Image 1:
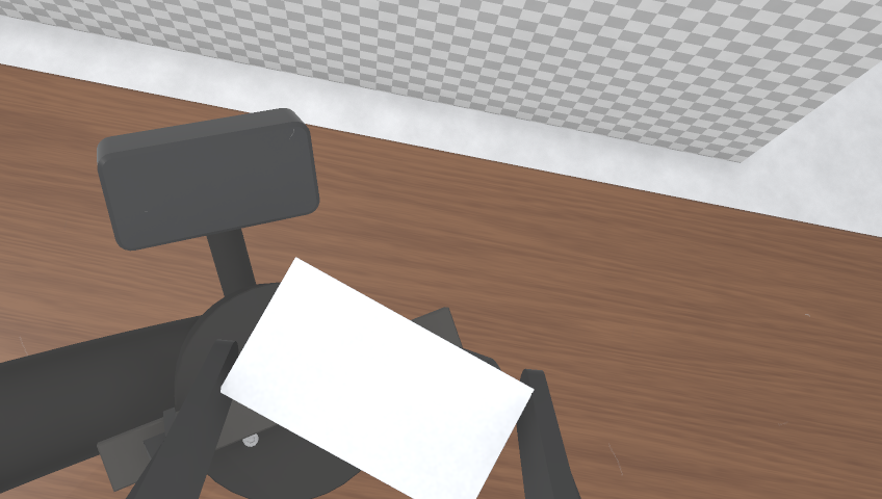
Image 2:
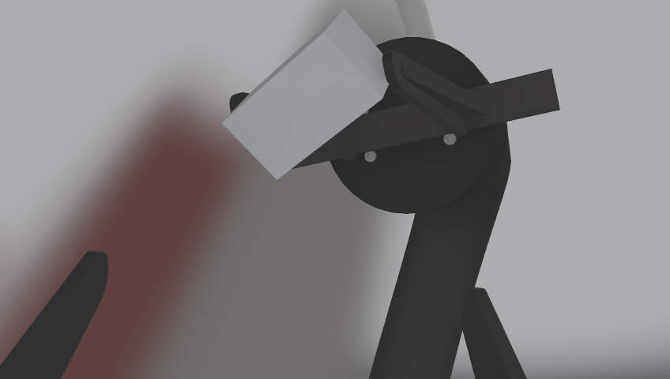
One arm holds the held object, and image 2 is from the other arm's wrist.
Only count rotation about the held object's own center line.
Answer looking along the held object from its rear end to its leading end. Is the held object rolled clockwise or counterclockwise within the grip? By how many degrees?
clockwise, 23.3 degrees

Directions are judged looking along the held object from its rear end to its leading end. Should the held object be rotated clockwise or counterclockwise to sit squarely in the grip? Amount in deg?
counterclockwise, 23.3 degrees

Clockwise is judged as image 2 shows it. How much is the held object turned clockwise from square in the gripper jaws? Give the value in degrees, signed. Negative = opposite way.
-23.3
